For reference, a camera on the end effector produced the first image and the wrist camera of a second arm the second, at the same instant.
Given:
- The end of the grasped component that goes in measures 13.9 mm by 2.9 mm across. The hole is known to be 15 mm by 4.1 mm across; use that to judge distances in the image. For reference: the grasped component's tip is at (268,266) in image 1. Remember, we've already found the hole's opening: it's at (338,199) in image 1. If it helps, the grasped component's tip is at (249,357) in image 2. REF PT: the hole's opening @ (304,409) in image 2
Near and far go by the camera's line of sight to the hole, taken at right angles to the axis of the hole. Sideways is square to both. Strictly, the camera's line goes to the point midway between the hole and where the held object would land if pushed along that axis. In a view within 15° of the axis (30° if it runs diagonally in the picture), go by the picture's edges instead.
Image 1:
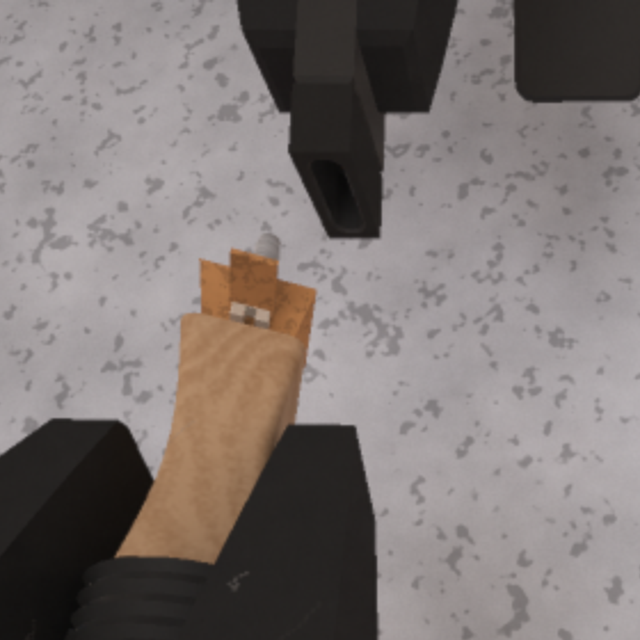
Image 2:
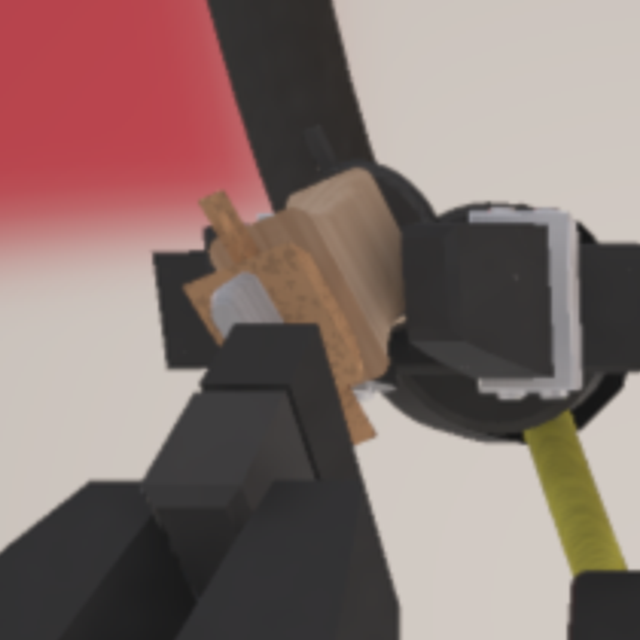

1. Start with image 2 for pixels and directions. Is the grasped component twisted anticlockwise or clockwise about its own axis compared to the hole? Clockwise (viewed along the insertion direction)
Clockwise
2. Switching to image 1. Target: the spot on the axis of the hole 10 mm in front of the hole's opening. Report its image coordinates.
(334,267)
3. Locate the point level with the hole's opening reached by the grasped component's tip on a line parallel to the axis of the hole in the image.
(273,196)
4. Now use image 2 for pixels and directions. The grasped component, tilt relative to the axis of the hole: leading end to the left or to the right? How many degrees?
7° left
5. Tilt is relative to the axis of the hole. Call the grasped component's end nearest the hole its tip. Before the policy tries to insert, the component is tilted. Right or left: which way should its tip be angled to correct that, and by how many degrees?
Right, 7 degrees
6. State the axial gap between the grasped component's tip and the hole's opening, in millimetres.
10
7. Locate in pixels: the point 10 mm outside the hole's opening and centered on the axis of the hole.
(329,352)
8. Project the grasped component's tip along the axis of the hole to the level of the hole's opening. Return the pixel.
(218,415)
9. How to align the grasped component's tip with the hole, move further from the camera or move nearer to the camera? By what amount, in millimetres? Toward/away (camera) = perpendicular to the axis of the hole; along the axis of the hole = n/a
5 mm nearer
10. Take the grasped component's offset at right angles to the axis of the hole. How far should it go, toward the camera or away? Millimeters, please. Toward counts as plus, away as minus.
+5 mm
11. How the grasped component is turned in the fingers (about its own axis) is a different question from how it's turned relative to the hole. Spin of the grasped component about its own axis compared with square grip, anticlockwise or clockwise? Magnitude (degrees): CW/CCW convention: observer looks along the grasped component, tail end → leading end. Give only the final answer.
20° clockwise
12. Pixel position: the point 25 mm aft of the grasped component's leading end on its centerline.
(318,294)
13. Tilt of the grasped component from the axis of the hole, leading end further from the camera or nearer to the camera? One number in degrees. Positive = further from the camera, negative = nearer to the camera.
-13
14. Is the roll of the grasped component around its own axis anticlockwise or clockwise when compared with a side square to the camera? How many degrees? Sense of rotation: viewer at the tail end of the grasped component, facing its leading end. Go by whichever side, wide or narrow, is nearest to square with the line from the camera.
17° anticlockwise
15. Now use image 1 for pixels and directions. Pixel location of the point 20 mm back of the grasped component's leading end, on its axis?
(240,391)
